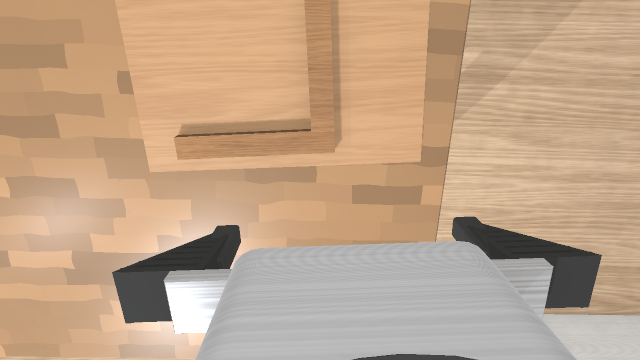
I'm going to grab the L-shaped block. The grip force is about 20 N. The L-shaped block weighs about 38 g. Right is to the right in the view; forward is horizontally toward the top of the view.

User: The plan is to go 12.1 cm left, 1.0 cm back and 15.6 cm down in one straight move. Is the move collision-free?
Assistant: Yes
